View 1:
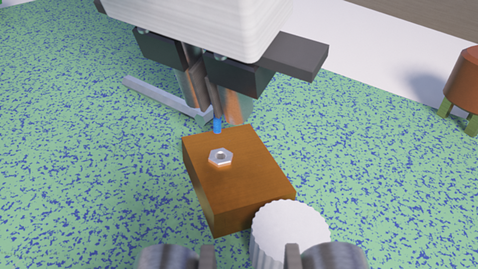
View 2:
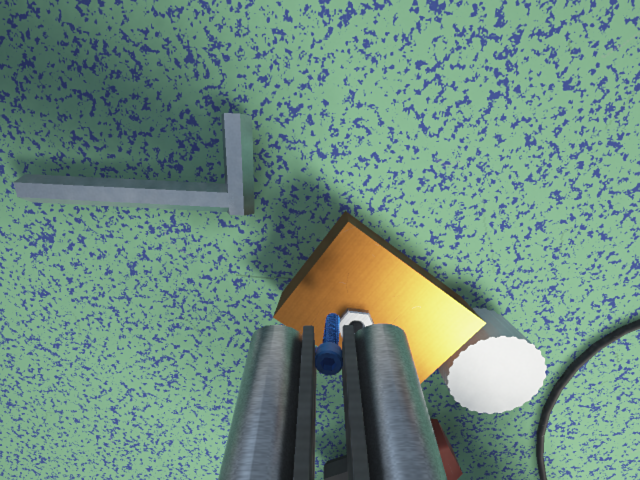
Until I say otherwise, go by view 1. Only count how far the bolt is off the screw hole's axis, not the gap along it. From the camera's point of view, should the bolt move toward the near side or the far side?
Toward the near side.
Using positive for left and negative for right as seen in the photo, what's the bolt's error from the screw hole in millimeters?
+2 mm
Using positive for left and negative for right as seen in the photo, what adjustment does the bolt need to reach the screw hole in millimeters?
-2 mm
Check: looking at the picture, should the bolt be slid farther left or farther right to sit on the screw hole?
Farther right
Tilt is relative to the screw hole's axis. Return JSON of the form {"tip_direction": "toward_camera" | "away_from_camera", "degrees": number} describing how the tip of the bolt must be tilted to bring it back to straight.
{"tip_direction": "away_from_camera", "degrees": 5}
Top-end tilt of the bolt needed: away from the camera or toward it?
The top end needs tilting 5° toward the camera.
